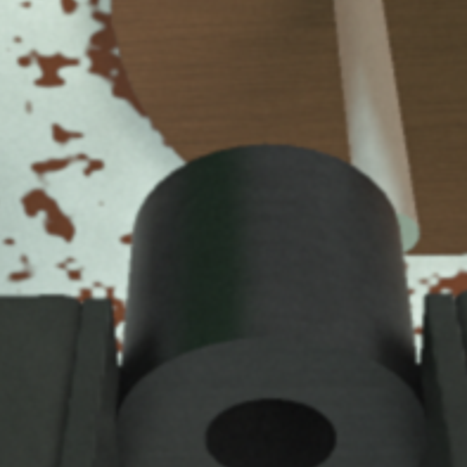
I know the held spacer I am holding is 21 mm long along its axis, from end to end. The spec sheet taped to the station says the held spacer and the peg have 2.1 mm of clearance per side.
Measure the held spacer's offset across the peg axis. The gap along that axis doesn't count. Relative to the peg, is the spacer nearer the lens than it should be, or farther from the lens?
Nearer

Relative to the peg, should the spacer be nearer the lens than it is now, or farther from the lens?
Farther

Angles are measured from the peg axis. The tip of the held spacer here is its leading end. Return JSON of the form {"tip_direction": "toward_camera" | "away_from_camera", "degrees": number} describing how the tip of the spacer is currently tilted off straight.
{"tip_direction": "toward_camera", "degrees": 2}

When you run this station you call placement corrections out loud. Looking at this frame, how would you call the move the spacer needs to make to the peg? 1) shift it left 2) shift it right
2

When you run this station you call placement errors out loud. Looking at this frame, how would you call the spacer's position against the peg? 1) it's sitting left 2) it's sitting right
1
